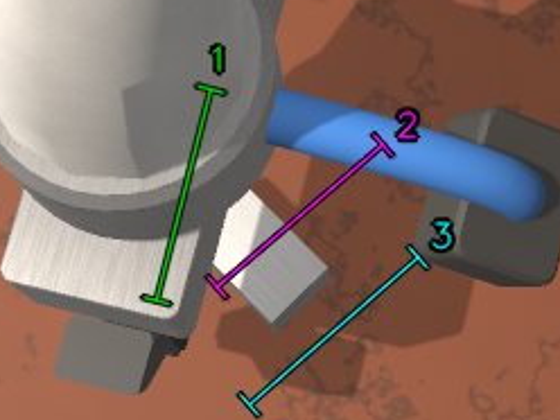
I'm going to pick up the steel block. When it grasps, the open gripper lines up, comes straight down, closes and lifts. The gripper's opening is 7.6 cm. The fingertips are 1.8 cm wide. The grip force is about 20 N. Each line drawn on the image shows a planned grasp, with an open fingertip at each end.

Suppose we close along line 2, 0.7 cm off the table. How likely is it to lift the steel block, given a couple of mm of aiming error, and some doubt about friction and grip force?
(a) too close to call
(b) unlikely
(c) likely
c
